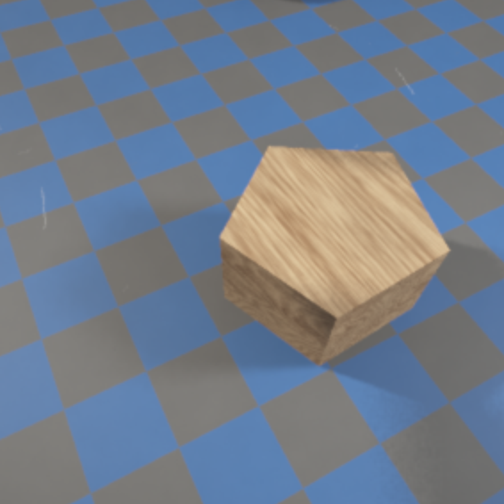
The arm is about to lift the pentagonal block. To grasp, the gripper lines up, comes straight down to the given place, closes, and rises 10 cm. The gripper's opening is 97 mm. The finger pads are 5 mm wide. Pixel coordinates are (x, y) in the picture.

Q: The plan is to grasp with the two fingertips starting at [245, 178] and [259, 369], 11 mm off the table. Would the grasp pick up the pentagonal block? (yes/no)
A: no
